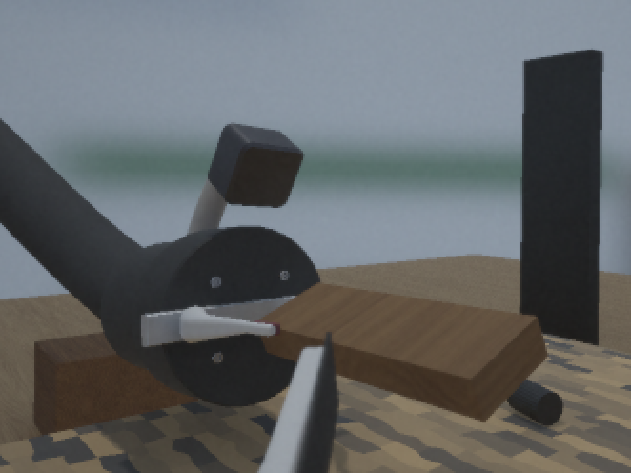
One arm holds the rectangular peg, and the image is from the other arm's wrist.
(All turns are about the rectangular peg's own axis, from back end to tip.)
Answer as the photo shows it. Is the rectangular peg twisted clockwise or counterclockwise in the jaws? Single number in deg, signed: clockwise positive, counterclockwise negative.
-23
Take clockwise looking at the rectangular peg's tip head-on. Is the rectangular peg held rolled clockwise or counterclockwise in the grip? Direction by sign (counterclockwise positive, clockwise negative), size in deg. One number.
23
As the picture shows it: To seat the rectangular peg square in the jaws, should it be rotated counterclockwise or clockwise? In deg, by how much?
clockwise, 23°
